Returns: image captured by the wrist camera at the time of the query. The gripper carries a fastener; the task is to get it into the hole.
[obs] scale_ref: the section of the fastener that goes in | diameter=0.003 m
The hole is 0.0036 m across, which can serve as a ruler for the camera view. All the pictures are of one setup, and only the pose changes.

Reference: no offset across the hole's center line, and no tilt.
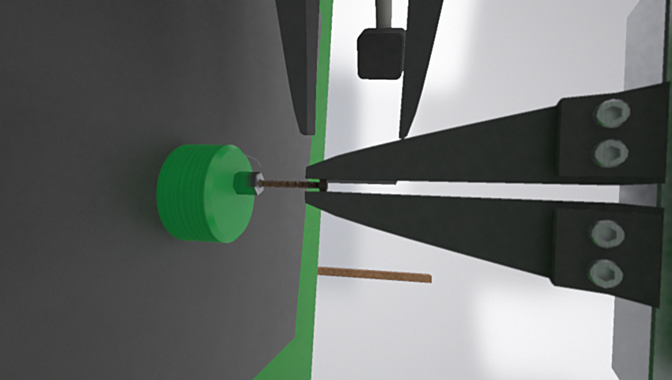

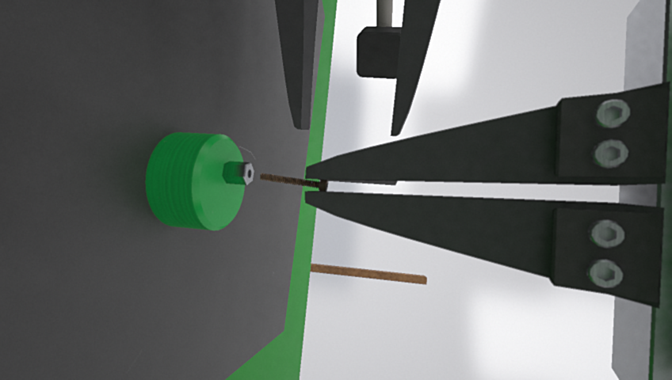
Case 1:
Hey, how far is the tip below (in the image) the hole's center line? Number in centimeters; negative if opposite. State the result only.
0.08

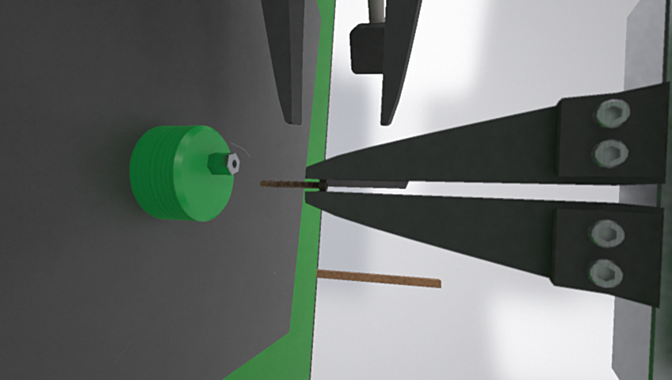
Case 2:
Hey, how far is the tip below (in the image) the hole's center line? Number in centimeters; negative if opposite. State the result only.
0.76
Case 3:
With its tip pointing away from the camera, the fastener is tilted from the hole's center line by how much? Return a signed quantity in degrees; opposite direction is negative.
0

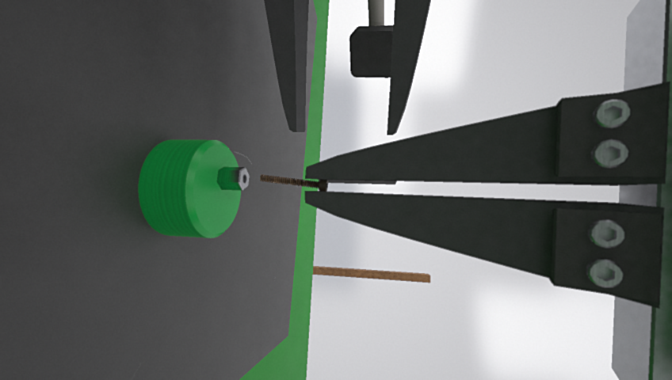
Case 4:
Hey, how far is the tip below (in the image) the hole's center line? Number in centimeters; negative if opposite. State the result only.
-0.06
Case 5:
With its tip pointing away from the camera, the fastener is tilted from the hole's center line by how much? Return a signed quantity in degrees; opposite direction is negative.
0

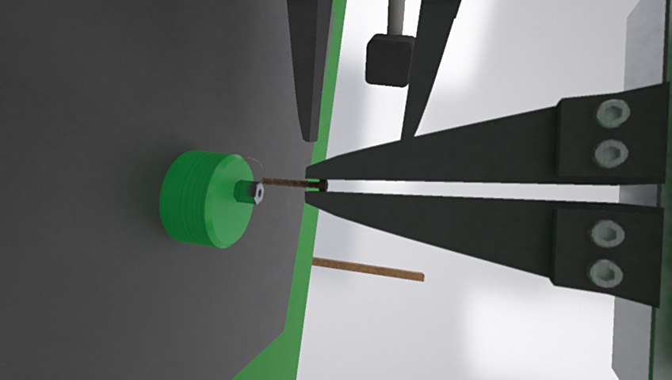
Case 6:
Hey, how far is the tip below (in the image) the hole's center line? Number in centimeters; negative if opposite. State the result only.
-0.50
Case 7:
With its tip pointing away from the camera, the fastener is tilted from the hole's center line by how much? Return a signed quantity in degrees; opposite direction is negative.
4

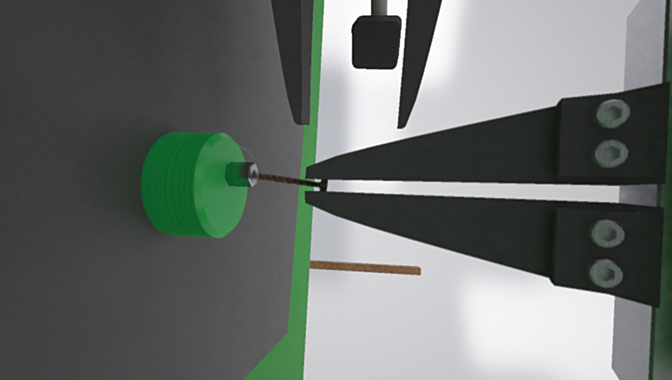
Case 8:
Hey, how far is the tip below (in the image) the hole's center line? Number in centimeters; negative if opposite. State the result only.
0.05
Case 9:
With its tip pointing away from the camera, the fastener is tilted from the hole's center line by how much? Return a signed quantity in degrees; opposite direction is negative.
-8

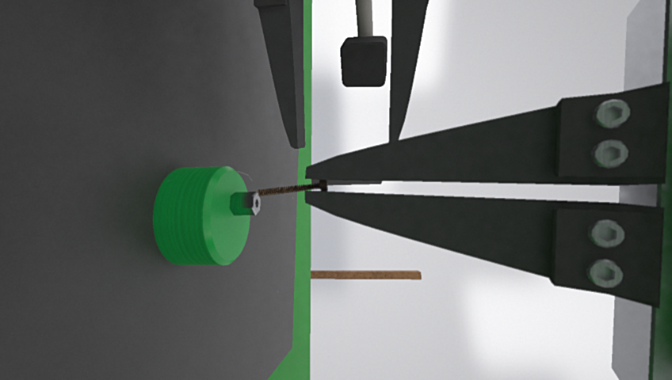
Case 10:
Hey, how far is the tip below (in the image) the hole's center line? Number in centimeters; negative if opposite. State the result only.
-0.40
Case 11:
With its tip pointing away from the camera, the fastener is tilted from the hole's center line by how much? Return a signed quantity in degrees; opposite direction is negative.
-5
